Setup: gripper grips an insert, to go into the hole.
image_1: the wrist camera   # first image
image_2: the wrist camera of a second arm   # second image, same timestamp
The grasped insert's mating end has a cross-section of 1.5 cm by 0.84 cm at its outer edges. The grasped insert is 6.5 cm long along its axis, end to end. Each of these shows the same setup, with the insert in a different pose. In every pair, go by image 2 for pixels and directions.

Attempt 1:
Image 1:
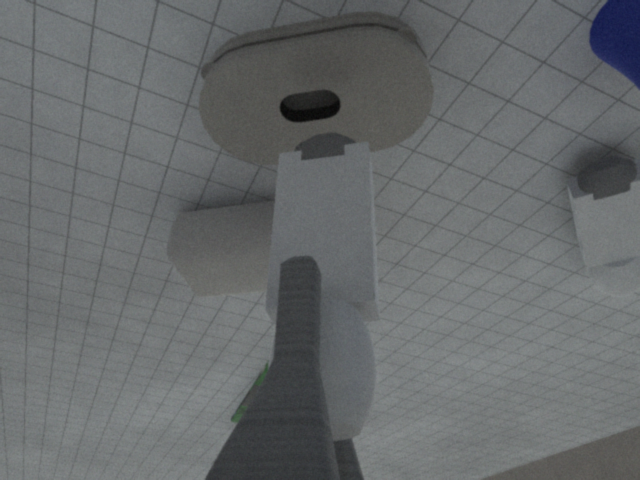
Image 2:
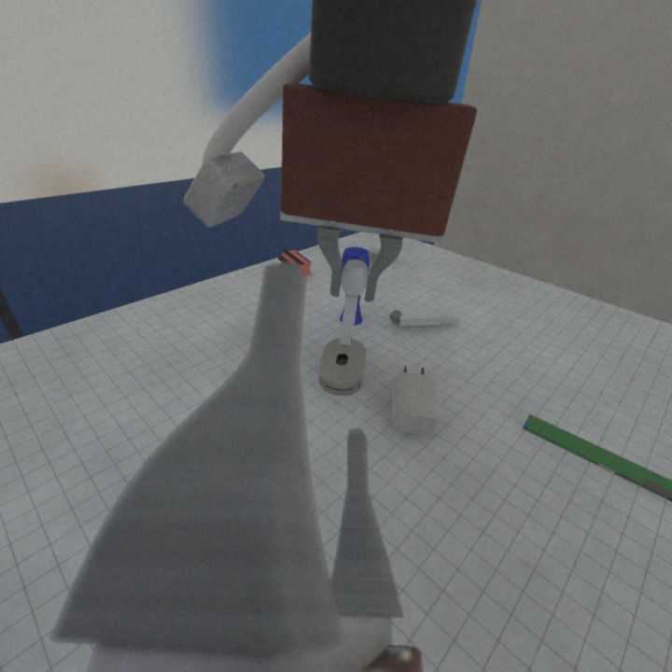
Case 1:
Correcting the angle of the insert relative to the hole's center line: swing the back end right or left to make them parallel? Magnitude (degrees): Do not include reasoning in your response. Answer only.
left, 3 degrees

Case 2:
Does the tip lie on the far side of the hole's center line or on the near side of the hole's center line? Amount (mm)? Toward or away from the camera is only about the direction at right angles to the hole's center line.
far side, 4 mm

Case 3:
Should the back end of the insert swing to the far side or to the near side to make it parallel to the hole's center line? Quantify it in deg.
far side, 1 degree
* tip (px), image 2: [345, 344]

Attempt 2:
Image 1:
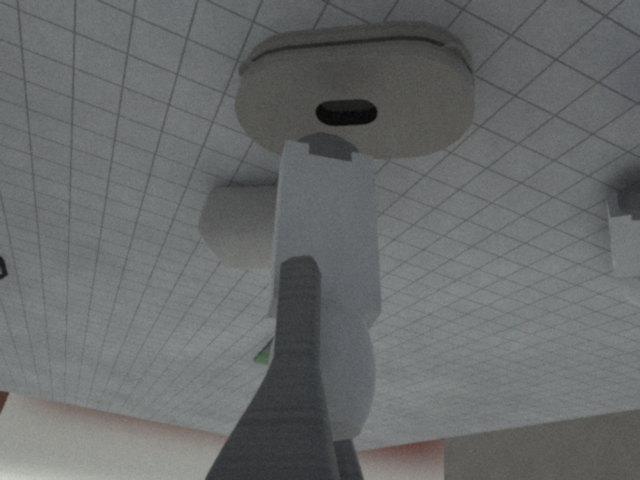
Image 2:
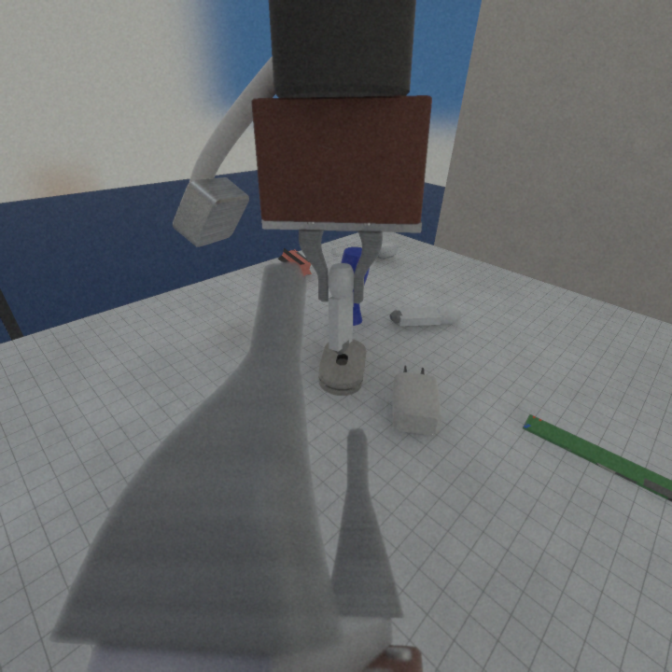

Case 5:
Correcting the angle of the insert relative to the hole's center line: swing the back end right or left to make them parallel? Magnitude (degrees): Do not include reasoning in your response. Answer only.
right, 3 degrees

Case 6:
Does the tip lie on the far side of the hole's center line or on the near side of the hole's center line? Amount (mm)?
near side, 3 mm

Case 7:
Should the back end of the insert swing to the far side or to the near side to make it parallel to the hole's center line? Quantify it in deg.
near side, 7 degrees
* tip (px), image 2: [340, 352]

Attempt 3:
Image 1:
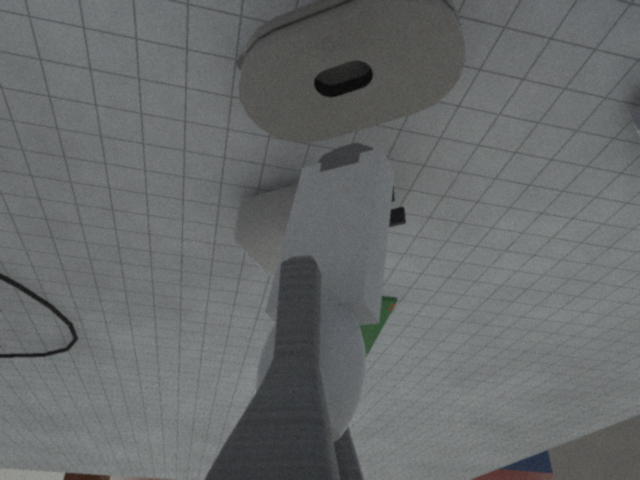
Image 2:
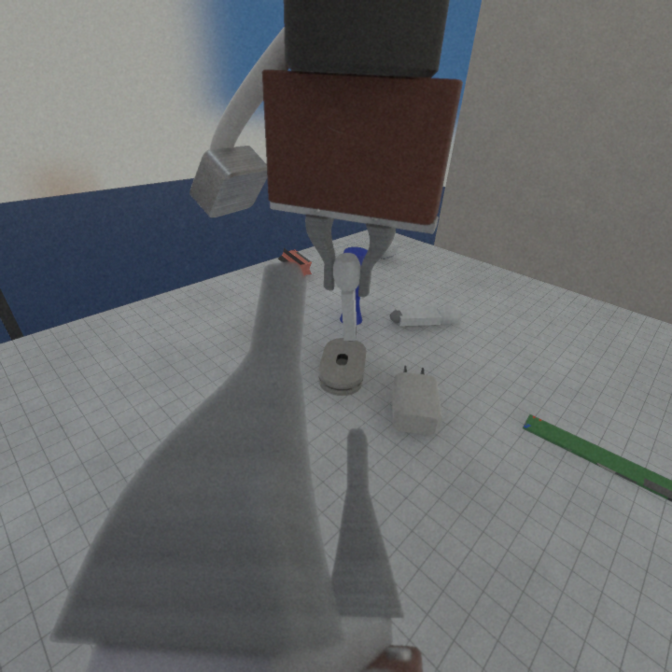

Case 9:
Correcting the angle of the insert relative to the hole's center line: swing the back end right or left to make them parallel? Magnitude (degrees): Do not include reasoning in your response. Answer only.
right, 6 degrees

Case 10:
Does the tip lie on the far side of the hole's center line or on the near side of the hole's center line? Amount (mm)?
near side, 1 mm

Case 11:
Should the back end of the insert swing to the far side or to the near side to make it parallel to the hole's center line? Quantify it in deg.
far side, 6 degrees
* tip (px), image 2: [350, 338]

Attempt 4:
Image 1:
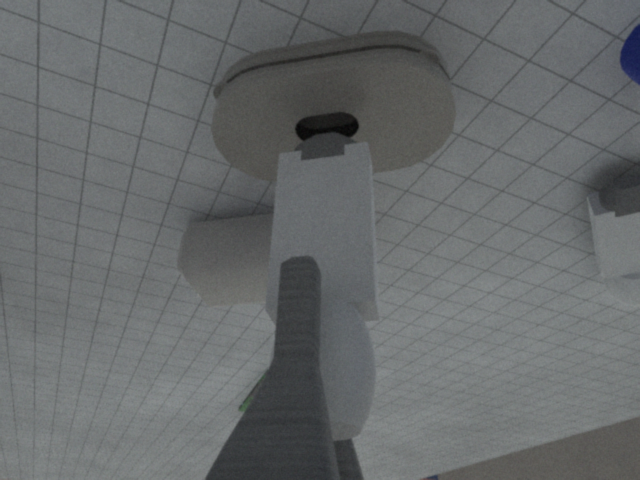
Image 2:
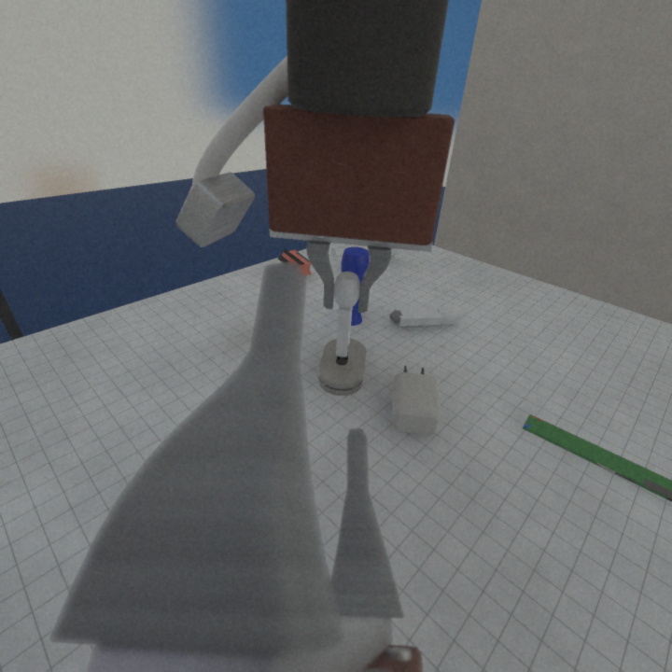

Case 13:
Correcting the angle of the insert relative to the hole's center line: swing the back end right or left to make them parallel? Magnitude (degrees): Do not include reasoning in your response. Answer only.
0 degrees

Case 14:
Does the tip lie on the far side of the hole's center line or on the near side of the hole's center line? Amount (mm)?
0 mm

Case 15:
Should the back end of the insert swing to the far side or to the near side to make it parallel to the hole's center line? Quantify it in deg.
0 degrees
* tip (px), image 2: [342, 355]

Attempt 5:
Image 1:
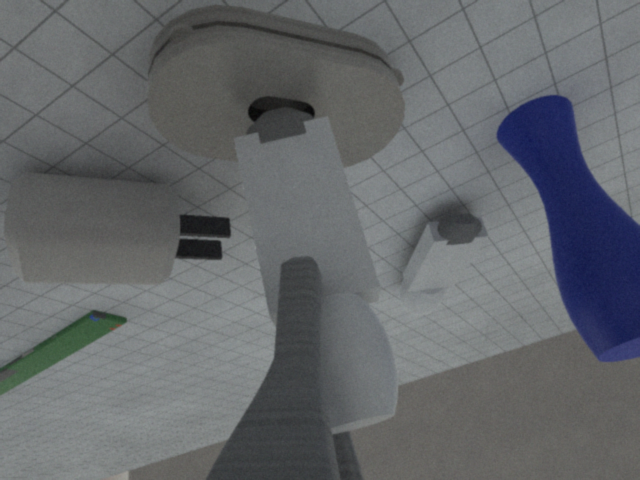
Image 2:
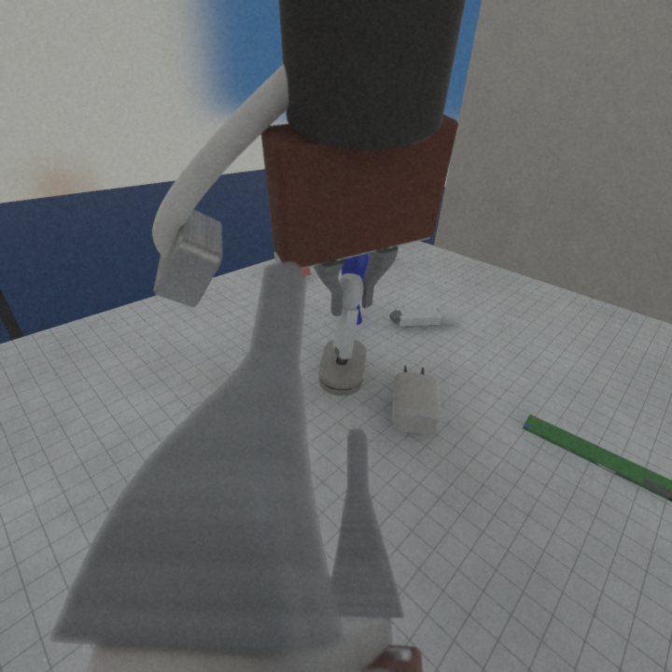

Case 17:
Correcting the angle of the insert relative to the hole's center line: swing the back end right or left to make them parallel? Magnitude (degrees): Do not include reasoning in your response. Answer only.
left, 3 degrees

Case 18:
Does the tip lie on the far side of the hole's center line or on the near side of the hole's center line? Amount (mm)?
near side, 1 mm

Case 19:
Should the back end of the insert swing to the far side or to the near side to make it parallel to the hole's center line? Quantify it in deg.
near side, 5 degrees
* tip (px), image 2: [341, 358]
